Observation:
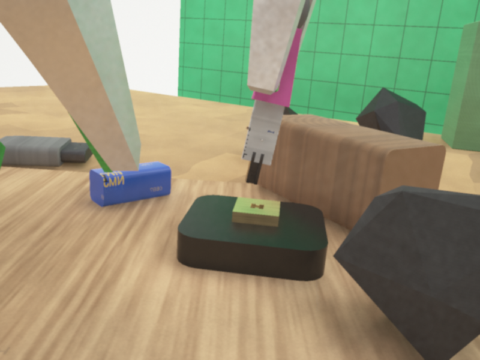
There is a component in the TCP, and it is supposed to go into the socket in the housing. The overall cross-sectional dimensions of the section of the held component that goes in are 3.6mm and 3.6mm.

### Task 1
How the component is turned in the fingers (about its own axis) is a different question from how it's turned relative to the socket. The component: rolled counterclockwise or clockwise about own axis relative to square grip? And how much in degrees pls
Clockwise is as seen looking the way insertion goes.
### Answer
Can't tell exactly from this view: probably between 18° clockwise and 23° counterclockwise. I'd look again from closer, or from another side.

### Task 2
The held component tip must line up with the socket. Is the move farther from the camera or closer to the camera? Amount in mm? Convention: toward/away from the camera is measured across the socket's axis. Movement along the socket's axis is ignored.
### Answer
closer, 0.8 mm

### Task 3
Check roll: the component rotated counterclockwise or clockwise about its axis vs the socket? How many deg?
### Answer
Hard to tell from this view: probably between 21° clockwise and 20° counterclockwise. A closer look or another angle would help.

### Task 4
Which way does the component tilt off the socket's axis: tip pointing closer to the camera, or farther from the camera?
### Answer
closer

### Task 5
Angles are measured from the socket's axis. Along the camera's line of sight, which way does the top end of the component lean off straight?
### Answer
Away from the camera
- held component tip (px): [250, 182]
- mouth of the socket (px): [257, 206]
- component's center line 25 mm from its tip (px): [269, 105]
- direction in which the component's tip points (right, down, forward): [-0.22, 0.96, 0.17]
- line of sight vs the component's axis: 81°
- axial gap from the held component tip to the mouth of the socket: 7.4 mm
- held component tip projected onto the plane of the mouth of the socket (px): [249, 204]
